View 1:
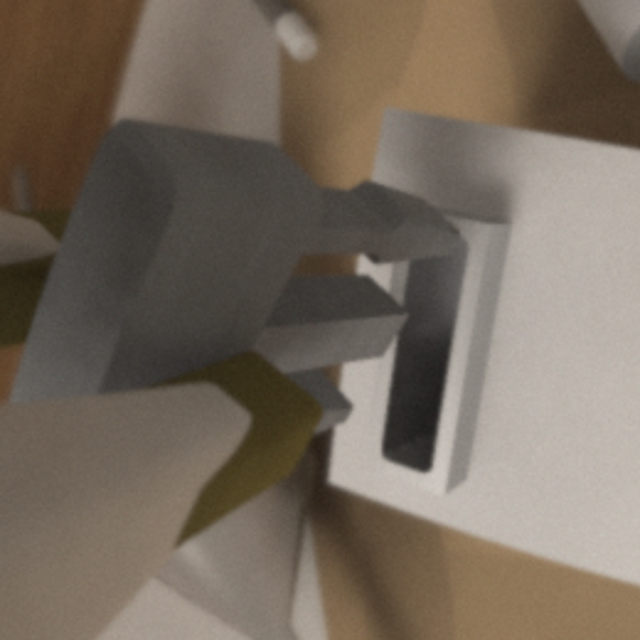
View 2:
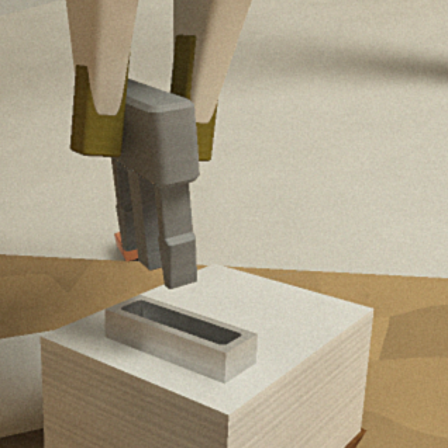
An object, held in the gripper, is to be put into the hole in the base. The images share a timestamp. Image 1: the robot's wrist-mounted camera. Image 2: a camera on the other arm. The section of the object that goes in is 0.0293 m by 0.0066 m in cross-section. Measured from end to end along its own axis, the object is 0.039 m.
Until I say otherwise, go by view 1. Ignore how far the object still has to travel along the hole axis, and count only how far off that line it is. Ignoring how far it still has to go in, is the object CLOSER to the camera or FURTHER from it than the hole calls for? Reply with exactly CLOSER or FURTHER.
CLOSER
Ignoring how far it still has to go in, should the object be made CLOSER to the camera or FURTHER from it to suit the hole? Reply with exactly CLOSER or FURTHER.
FURTHER
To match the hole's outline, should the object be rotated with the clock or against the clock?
against
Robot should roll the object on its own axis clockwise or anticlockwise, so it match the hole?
anticlockwise
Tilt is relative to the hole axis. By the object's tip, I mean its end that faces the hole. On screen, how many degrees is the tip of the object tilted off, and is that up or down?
5°, down
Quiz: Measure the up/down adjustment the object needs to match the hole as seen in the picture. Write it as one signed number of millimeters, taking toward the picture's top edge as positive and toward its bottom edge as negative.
-5.6 mm
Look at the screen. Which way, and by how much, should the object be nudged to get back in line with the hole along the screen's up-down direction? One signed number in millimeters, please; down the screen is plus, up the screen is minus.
+5.6 mm
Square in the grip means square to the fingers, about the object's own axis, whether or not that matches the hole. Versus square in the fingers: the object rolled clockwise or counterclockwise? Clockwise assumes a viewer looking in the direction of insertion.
Clockwise
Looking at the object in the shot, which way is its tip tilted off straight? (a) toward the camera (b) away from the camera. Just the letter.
a
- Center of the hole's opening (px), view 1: [422, 354]
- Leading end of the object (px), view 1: [378, 315]
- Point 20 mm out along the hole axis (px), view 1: [333, 385]
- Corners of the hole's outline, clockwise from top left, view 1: [415, 226], [470, 238], [431, 476], [379, 458]
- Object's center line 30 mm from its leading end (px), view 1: [151, 335]
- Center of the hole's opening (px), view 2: [179, 321]
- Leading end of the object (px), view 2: [157, 263]
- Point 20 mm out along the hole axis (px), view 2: [181, 235]
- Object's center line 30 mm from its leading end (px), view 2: [143, 132]
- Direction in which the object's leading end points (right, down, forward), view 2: [0.04, 0.92, 0.38]
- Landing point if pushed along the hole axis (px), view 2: [157, 313]
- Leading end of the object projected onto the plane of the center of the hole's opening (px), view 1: [428, 303]
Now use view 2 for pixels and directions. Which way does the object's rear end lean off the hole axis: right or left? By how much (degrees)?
Left, 6°
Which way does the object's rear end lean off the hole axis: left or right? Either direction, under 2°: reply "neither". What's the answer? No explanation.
Left
